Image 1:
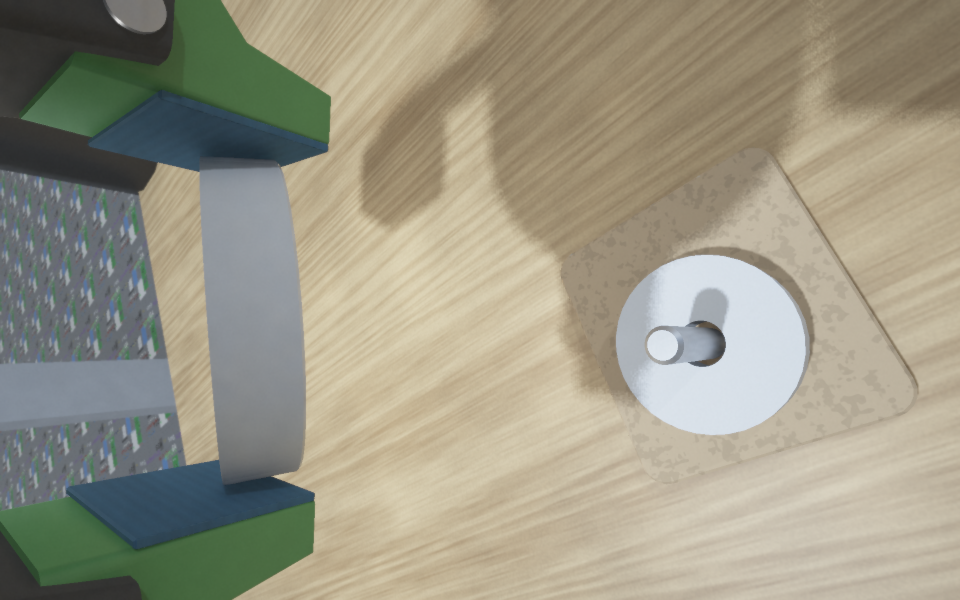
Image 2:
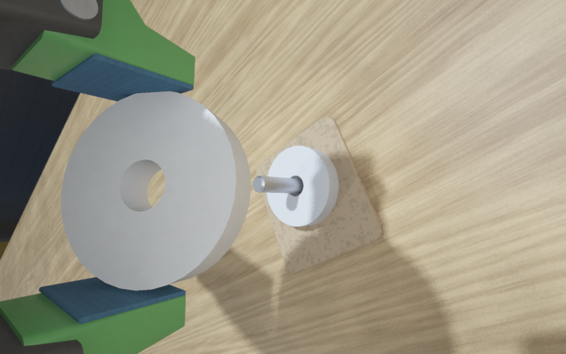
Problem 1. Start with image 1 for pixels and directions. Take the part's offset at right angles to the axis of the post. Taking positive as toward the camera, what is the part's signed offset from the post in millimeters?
-30 mm
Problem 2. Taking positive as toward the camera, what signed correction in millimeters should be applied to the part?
+30 mm
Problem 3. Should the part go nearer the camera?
Yes
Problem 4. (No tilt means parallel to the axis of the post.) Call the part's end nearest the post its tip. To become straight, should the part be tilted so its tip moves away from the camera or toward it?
It should be tilted so its tip moves away from the camera.
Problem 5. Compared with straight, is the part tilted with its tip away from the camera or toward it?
It's tilted with its tip toward the camera.
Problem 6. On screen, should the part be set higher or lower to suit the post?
lower
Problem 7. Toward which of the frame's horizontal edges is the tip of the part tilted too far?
Toward the top edge
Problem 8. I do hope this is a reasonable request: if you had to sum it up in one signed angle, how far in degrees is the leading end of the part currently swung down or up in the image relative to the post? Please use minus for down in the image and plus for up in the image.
+5.7°
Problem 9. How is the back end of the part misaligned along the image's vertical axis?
Tilted down
